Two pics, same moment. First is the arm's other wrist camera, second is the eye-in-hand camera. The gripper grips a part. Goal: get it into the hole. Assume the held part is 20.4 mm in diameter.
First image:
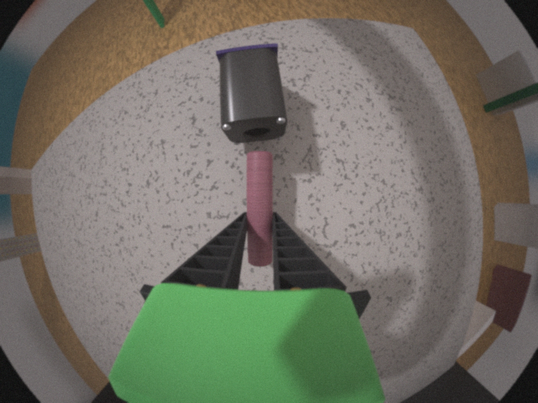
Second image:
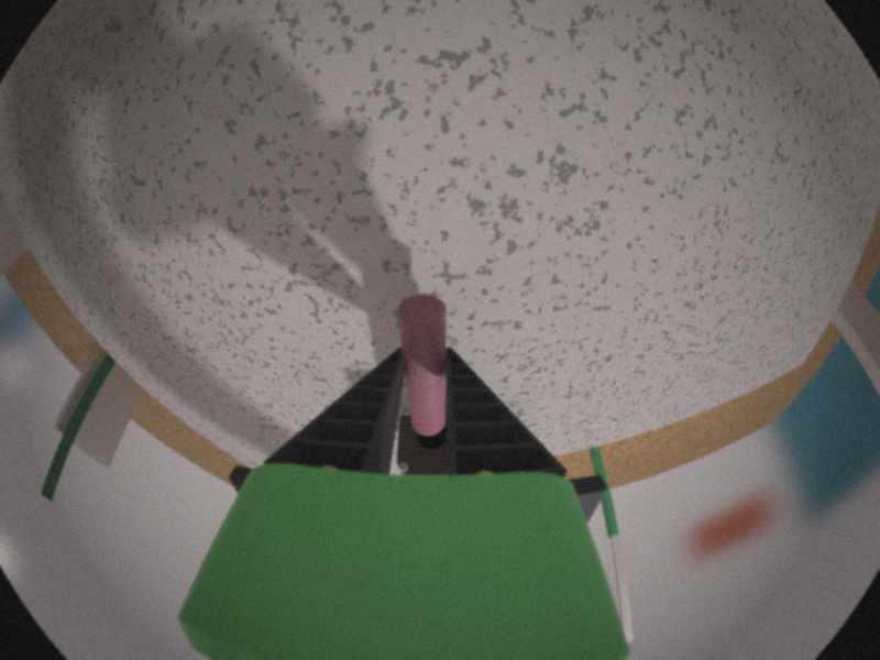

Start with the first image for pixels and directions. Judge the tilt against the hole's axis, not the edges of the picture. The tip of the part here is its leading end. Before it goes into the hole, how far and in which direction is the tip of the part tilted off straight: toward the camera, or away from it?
3° toward the camera
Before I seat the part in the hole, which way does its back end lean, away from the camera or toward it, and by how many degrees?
Away from the camera, by 3 degrees.
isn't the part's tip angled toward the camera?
yes
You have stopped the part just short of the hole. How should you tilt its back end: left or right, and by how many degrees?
Right, 6°
